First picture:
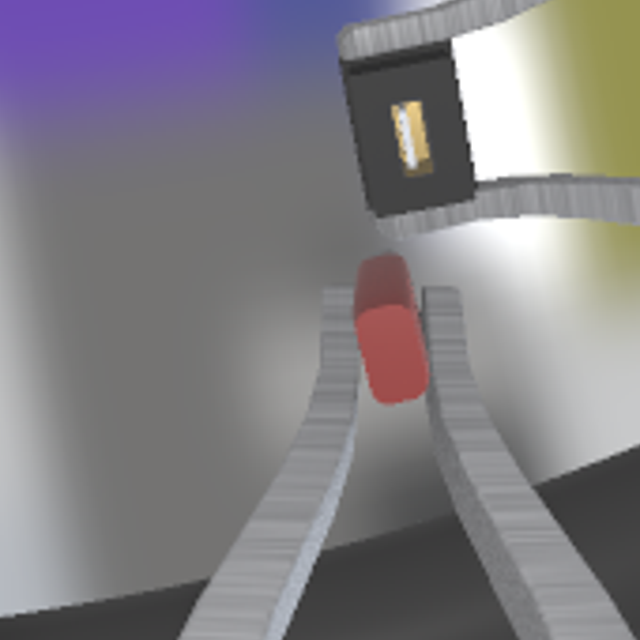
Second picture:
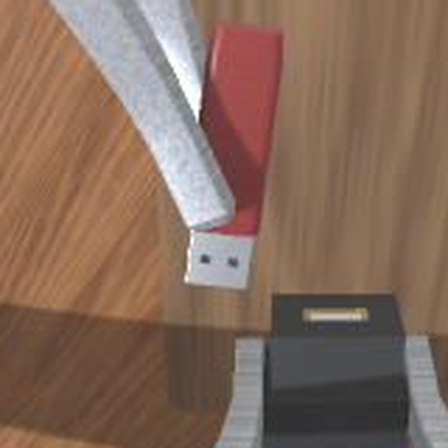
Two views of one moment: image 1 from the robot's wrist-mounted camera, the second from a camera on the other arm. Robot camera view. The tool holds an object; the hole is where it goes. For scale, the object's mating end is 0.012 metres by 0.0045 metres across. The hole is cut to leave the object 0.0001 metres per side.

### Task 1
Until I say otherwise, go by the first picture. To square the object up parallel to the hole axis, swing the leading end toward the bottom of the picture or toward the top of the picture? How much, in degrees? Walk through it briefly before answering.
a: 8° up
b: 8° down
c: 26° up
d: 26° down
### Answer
Leading end at (388, 285)
50 mm back along its center line: (391, 353)
If it were straight, that would be at (400, 403)
The difference has a component of 48.8 px toward the top of the picture
At about 7.3 px/mm, that's 48.8 / 7.3 = 6.7 mm
Its back end leans asin(6.7 / 50) = 8° that way, so its leading end points toward the bottom of the picture
So: a

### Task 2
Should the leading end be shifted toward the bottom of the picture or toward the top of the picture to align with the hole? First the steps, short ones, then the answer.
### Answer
Leading end at (388, 285), hole at (413, 139)
Gap along the axis ≈ 2.8 mm
Pushed straight in, it lands at (387, 280)
Its miss has a component of 140.9 px toward the bottom of the picture
Scale that way ≈ 5.8 px/mm
Offset = 140.9 / 5.8 = 24.3 mm
So: up

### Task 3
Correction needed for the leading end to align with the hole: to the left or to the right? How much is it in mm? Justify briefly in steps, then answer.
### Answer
Leading end at (388, 285), hole at (413, 139)
Gap along the axis ≈ 2.8 mm
Pushed straight in, it lands at (387, 280)
Its miss has a component of 24.1 px to the left
Scale that way ≈ 6.02 px/mm
Offset = 24.1 / 6.02 = 4.0 mm
So: right, 4.0 mm

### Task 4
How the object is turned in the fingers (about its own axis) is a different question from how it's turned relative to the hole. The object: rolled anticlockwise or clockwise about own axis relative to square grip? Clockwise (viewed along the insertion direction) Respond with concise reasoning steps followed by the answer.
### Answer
Across its leading end, its midline runs from (375, 288) to (401, 281)
Square in the fingers, that would run from (374, 284) to (401, 285)
So it's rolled about 15° anticlockwise
So: anticlockwise

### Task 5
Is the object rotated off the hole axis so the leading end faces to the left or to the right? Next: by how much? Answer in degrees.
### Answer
right, 1°

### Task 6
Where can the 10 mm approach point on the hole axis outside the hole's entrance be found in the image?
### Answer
(416, 150)

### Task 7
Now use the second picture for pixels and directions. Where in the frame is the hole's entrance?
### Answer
(335, 314)

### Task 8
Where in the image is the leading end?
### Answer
(216, 281)

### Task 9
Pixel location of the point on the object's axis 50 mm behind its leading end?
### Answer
(248, 32)

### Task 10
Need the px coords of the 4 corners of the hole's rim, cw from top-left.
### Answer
(303, 309), (367, 308), (369, 320), (303, 321)

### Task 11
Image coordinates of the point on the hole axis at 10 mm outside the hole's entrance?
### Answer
(337, 267)

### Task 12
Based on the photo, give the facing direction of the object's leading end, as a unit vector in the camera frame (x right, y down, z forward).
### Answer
[-0.14, 0.96, 0.24]

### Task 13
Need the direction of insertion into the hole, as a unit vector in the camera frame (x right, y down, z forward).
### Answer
[0.00, 0.97, 0.24]

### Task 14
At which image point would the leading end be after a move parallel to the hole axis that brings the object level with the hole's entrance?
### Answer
(216, 294)

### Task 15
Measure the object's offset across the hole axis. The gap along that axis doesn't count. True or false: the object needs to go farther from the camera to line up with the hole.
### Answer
False

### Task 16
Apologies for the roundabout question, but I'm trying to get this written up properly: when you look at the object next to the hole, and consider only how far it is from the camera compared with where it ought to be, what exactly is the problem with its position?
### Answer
It's too far from the camera
